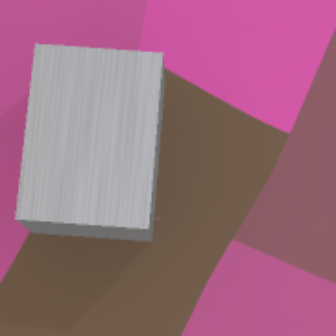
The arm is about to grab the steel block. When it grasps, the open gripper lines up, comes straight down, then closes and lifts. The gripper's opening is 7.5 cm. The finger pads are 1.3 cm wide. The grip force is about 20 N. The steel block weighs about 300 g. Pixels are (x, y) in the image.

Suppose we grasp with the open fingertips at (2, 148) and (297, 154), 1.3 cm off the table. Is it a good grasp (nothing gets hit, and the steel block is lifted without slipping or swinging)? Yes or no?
Yes
